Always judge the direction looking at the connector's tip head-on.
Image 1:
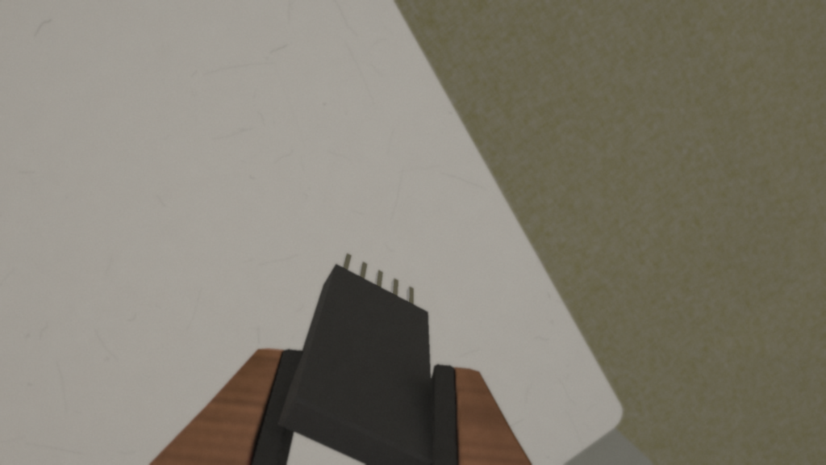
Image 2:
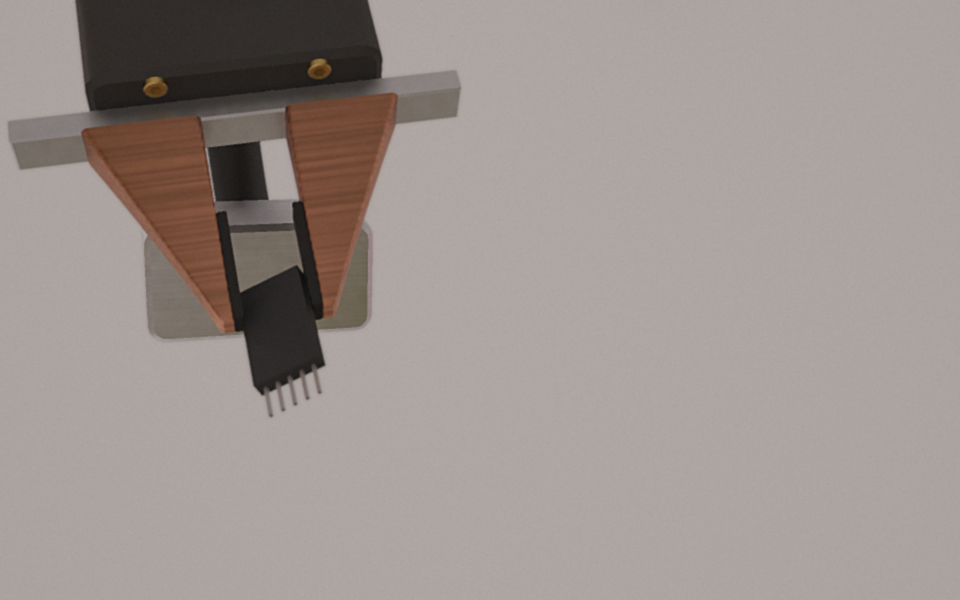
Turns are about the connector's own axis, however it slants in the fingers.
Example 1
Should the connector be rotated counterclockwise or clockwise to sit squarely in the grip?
clockwise
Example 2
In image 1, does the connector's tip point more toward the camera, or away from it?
away
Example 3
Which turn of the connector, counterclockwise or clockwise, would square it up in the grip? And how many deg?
24.1 deg clockwise
